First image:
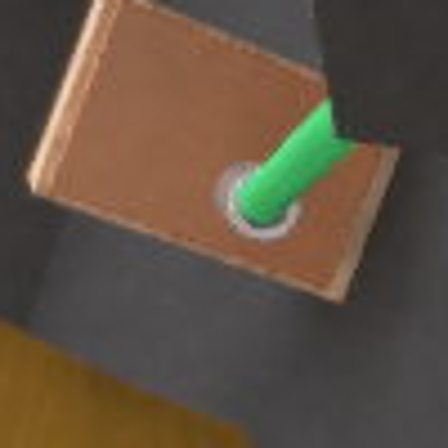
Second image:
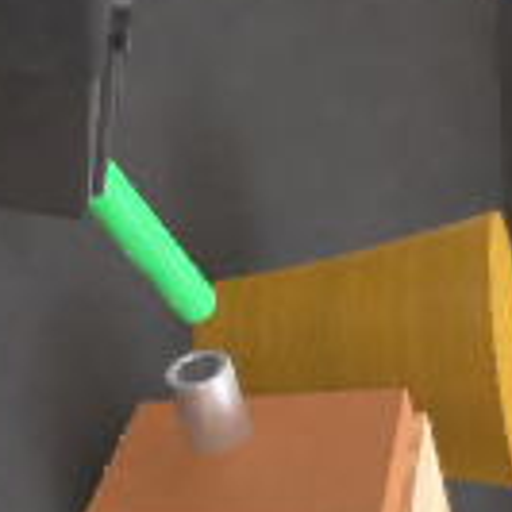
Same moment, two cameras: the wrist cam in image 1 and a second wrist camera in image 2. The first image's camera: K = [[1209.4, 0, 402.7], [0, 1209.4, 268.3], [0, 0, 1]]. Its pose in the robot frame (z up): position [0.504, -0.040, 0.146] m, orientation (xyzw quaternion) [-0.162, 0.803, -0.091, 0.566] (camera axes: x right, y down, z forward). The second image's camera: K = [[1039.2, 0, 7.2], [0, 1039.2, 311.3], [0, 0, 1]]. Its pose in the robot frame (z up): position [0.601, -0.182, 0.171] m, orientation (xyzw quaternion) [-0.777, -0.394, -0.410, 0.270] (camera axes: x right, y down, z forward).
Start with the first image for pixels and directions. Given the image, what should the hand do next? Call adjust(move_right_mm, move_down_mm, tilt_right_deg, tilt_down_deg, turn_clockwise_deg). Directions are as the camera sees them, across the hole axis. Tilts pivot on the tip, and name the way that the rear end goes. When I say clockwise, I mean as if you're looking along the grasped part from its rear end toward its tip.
adjust(3.8, 1.9, -12, 26, 0)
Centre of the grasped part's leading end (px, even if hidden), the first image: (259, 202)
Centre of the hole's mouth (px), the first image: (266, 204)
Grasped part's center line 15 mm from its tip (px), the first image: (297, 166)
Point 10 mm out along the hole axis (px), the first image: (279, 211)
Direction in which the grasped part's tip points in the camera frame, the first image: [-0.46, 0.30, 0.83]
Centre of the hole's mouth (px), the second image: (196, 368)
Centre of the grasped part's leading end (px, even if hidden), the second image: (197, 305)
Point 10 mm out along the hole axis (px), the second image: (180, 322)
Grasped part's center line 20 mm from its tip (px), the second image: (149, 246)
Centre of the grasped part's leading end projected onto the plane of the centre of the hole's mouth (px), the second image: (218, 367)
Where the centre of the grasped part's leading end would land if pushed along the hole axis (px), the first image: (243, 194)
